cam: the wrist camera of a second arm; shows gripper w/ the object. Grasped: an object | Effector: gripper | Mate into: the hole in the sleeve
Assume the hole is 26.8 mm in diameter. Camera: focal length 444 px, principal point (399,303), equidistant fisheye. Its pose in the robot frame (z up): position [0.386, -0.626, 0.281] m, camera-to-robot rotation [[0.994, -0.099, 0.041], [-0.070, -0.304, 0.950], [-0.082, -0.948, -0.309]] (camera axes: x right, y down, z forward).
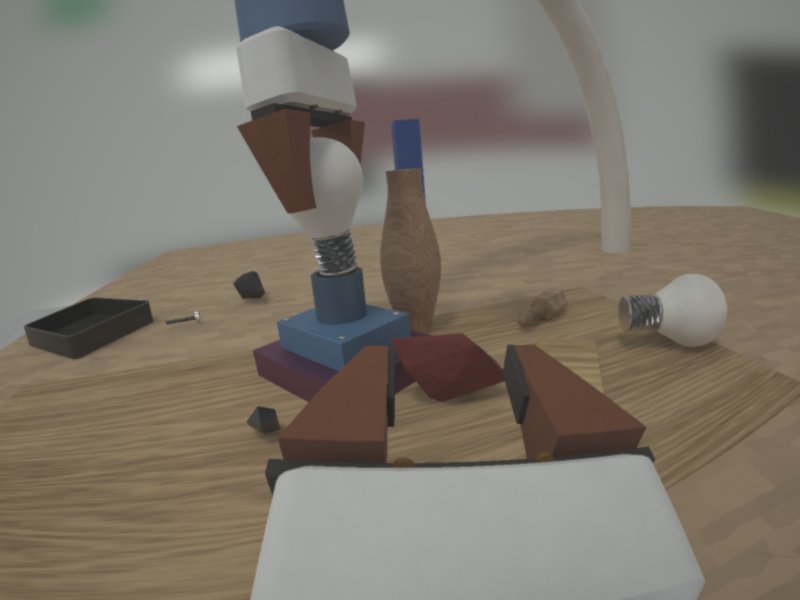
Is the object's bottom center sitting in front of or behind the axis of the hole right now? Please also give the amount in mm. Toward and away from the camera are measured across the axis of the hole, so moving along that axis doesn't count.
Unclear from this view: somewhere between 5 mm in front and 7 mm behind. A closer look or another angle would help.
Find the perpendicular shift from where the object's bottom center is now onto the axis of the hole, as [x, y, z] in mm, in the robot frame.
[-2.0, 0.9, 0.0]
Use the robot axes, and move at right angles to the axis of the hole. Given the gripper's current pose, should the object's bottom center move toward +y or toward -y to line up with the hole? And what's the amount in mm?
Unclear from this view: somewhere between 6 mm -y and 6 mm +y. I'd look again from closer, or from another side.
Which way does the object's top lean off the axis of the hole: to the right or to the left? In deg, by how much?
6° left
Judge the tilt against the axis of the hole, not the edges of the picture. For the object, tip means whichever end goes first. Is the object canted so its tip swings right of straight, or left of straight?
Right
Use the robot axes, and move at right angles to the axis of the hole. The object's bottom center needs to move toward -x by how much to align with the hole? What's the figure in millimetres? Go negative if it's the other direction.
+2
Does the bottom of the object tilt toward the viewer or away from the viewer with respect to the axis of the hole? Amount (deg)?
6° away
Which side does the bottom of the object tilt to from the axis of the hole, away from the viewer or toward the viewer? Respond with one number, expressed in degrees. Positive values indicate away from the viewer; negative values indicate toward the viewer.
+6
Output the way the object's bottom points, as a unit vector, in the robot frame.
[0.09, 0.12, -0.99]
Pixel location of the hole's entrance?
(336,272)
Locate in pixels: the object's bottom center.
(338,269)
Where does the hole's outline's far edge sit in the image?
(335,267)
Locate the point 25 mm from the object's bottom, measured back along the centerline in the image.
(330,232)
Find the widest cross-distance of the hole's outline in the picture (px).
41
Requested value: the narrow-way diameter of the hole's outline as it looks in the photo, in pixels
9
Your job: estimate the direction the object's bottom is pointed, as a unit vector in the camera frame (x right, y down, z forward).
[0.17, 0.89, 0.42]
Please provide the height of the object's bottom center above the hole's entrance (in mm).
2
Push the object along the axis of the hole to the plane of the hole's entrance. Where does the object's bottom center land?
(339,272)
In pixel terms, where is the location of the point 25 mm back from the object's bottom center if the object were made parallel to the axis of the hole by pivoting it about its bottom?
(334,230)
